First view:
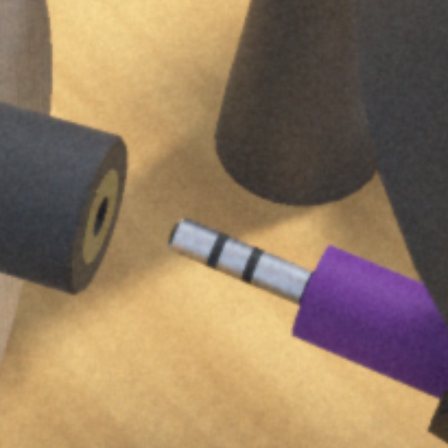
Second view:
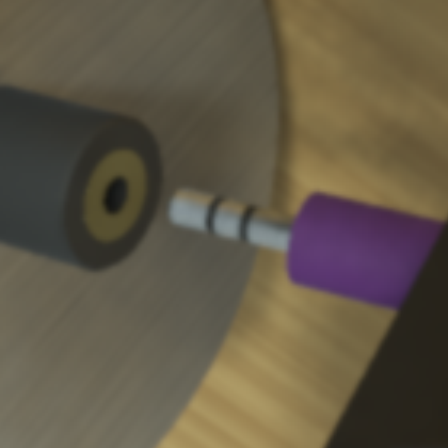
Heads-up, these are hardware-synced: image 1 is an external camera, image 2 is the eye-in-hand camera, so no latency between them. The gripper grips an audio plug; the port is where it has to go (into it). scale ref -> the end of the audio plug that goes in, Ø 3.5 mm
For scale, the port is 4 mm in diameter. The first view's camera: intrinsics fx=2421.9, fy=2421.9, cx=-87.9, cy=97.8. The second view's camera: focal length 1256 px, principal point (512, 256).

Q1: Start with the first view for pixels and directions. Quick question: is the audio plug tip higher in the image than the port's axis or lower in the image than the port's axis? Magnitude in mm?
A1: Higher, 0.5 mm
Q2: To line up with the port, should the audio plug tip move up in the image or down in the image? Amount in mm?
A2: Down, 0.5 mm
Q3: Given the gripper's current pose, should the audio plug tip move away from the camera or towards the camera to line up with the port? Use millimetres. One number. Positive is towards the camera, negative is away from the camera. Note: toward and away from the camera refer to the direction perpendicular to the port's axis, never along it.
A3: 0.7
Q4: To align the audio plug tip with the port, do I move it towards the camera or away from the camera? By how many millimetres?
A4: Towards, 0.7 mm
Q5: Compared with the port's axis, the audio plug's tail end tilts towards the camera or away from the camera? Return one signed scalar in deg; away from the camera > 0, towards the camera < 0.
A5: 2
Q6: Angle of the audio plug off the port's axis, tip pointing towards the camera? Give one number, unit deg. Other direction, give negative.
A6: 2
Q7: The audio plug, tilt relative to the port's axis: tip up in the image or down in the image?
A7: Up
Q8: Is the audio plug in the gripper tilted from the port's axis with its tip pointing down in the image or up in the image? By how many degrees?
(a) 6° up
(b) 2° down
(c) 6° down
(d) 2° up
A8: a
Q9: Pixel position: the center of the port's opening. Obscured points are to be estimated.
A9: (100, 216)
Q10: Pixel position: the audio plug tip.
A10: (173, 232)
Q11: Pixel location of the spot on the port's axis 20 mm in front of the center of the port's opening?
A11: (302, 276)
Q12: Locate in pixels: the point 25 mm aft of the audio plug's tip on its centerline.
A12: (422, 337)
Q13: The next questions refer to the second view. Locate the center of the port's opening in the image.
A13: (115, 195)
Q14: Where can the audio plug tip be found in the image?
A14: (174, 204)
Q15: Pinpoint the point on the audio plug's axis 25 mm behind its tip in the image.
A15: (415, 265)
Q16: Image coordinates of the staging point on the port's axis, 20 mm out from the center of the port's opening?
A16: (290, 245)
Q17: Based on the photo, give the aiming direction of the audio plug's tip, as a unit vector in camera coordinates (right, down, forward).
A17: [-0.95, -0.23, 0.19]
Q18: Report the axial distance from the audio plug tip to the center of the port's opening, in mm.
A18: 7.1 mm
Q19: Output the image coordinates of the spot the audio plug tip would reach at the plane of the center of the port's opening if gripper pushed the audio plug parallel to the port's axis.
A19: (115, 187)
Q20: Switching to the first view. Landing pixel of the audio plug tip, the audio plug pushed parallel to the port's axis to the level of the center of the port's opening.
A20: (103, 211)
